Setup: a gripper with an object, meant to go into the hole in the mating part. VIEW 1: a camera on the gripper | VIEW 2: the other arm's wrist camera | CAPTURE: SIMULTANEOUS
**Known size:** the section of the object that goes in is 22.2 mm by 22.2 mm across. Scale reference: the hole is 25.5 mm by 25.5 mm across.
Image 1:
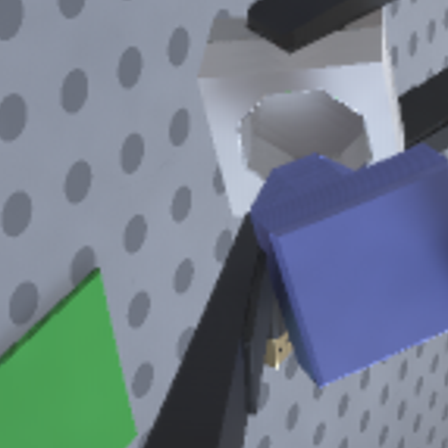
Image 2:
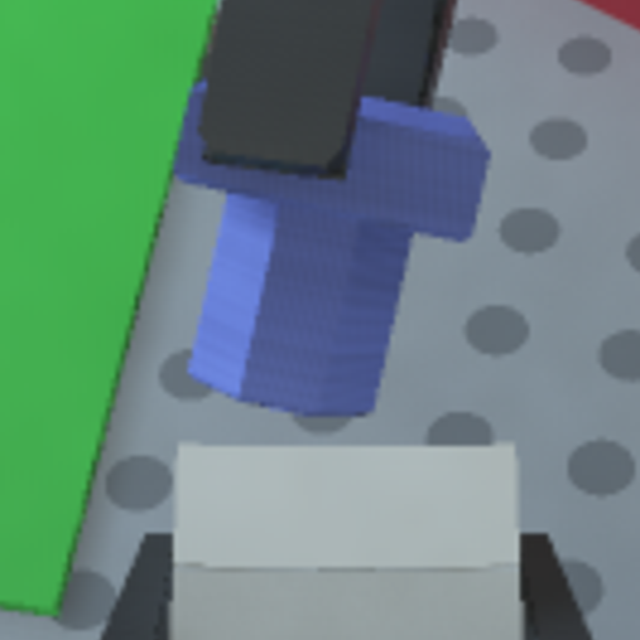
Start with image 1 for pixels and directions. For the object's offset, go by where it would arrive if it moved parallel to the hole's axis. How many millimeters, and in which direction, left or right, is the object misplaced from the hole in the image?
1.6 mm, right
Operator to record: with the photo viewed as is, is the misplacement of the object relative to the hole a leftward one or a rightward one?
Rightward
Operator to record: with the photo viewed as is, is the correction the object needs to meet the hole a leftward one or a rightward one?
Leftward
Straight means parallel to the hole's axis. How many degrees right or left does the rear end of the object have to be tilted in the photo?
24° left.
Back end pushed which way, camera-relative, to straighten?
Away from the camera.
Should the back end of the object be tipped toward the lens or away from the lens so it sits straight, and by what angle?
Away from the lens, 20°
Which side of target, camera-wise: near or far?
Far.
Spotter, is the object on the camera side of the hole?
No
